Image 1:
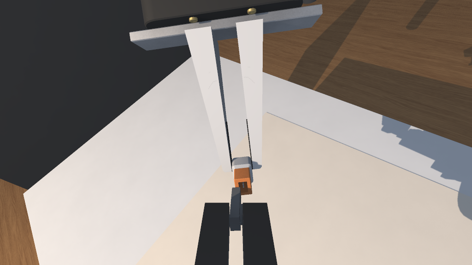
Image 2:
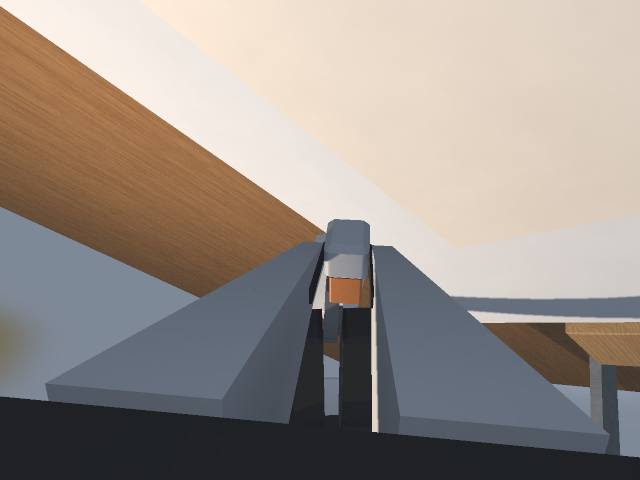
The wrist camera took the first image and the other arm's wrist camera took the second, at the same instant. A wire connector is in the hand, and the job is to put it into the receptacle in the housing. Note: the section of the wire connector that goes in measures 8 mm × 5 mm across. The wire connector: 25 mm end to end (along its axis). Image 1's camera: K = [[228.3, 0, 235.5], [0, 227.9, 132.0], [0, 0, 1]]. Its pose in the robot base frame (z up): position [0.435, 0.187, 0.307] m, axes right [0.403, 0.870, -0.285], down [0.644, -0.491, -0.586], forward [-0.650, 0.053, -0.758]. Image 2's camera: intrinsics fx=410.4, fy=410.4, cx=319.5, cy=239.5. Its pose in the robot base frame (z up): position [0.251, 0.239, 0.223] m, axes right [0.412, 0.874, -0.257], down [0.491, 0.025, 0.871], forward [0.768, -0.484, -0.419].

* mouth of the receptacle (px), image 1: (243, 187)
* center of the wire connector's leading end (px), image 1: (236, 192)
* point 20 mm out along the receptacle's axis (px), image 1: (244, 211)
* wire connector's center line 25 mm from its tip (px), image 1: (234, 223)
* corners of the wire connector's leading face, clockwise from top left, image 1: (232, 187), (240, 186), (241, 197), (233, 197)
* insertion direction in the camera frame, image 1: [0.00, -0.44, 0.90]
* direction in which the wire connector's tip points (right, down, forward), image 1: [0.04, -0.42, 0.91]
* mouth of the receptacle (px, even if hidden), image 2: (346, 289)
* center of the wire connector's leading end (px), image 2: (333, 283)
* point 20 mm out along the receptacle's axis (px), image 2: (344, 329)
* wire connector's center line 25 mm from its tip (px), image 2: (330, 332)
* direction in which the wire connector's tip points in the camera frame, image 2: [0.02, -0.80, -0.60]
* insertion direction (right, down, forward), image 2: [-0.02, -0.79, -0.62]
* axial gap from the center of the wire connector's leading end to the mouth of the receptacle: 0.3 mm
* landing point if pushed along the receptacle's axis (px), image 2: (333, 282)
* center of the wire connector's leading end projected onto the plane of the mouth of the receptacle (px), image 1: (236, 191)
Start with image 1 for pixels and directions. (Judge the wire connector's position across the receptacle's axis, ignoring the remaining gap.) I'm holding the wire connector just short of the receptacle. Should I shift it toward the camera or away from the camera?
I should shift it toward the camera.
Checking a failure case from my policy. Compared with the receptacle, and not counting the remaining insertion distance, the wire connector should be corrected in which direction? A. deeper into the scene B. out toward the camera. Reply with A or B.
B
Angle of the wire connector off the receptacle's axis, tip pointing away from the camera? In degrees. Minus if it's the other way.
1
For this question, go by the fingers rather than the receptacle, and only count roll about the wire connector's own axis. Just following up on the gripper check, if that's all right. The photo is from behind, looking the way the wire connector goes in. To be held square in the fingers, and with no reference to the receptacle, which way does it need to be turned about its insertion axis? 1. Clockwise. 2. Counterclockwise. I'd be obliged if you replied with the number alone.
1
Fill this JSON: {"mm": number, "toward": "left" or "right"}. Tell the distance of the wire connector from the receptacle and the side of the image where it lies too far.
{"mm": 4.2, "toward": "left"}
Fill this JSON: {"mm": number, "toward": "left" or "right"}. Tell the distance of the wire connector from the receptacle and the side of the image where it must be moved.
{"mm": 4.2, "toward": "right"}
